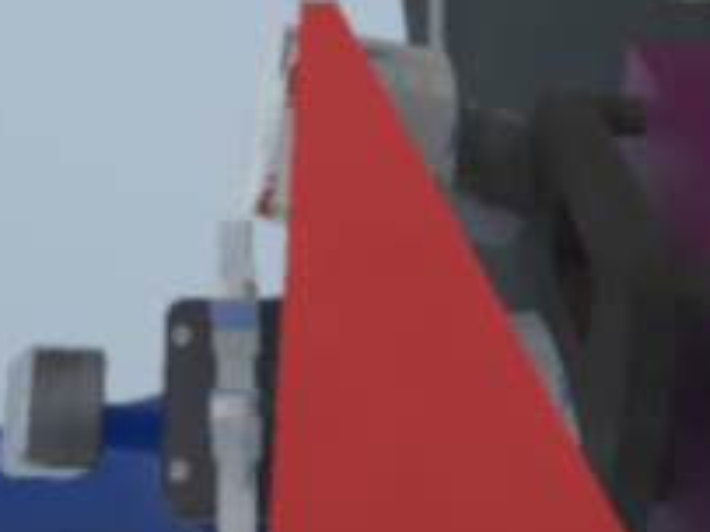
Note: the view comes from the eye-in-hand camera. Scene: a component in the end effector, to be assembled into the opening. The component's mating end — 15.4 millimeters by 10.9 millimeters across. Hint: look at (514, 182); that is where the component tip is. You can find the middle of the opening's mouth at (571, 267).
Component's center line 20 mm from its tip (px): (367, 141)
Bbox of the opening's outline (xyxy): [549, 182, 596, 359]
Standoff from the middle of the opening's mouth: 3.4 mm
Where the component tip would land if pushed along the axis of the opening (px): (541, 182)
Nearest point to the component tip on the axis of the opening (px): (541, 267)
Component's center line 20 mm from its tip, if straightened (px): (359, 180)

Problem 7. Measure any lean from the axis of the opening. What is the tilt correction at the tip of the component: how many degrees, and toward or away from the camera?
10° toward the camera

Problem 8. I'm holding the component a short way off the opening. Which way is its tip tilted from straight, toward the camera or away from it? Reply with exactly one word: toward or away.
away

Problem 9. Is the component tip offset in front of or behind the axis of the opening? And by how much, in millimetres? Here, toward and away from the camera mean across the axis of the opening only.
11.3 mm behind

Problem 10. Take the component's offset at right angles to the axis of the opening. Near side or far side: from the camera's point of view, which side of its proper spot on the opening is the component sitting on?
Far side

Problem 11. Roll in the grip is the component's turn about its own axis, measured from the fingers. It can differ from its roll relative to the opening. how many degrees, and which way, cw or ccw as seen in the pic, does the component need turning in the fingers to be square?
20° ccw

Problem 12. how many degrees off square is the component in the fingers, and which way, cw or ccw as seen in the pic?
20° cw

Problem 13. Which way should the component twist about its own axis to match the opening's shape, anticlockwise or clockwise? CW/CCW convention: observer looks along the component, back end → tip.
Anticlockwise

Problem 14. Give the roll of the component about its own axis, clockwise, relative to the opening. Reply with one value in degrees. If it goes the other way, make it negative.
21
